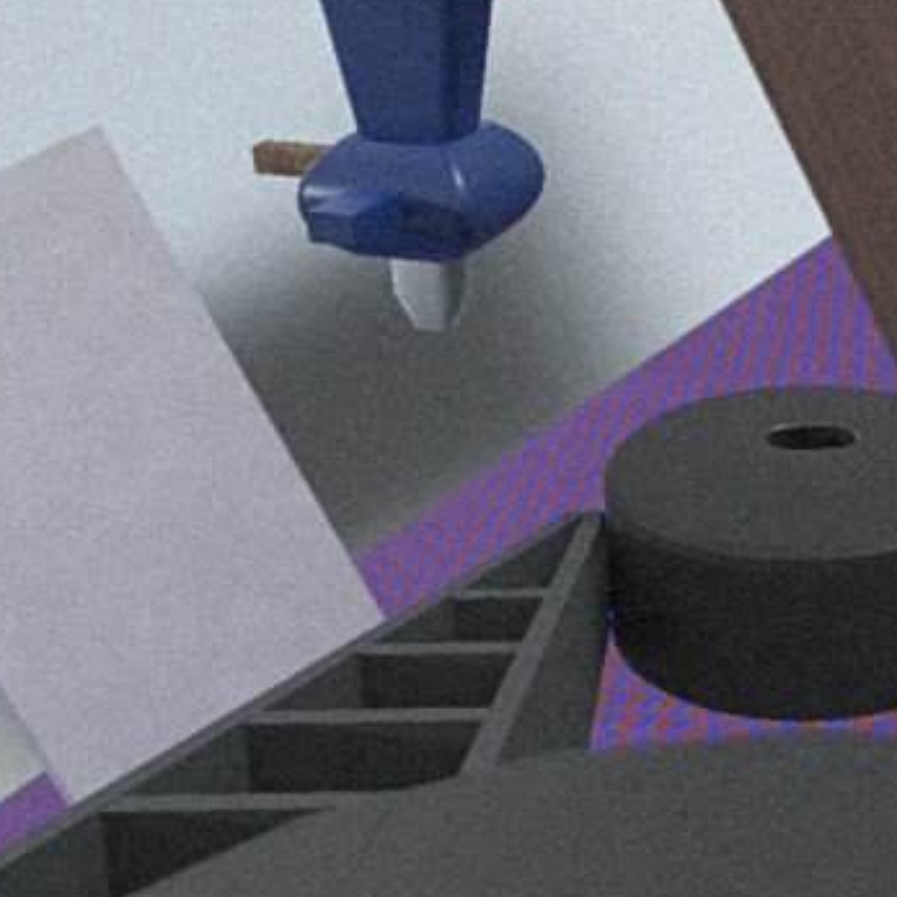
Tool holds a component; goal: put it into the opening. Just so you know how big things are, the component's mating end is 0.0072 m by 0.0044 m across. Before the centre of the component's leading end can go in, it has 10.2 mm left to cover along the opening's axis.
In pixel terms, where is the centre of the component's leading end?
(436, 325)
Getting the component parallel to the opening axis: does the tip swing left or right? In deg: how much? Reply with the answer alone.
0 degrees
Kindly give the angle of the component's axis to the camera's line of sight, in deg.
70 degrees
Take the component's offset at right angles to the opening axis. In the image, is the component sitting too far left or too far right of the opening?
Left
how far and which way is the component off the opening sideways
33.6 mm left
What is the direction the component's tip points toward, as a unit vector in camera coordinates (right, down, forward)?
[0.01, 0.93, 0.37]
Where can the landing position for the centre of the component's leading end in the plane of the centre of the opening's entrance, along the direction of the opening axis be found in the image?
(445, 428)
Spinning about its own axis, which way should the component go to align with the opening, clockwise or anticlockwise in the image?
It should go anticlockwise.
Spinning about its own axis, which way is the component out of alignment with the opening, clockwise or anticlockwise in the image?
It's out clockwise.
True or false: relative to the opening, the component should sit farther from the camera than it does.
False
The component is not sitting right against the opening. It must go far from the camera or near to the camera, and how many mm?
Near to the camera, by 6.4 mm.
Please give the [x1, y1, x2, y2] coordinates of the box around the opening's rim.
[767, 423, 855, 448]
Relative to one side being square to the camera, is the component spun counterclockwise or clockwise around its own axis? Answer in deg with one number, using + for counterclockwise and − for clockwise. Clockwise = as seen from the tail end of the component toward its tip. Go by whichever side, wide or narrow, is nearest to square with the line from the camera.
-31
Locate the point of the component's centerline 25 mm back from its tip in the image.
(412, 55)
